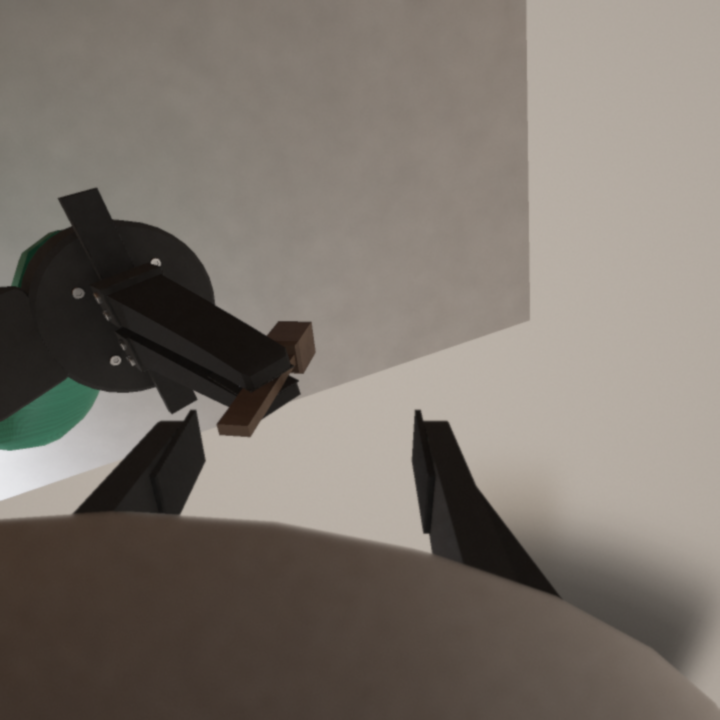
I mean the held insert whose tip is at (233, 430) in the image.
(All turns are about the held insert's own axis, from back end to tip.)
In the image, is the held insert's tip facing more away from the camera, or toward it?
toward
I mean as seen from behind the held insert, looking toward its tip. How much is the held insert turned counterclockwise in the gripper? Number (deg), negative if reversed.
8
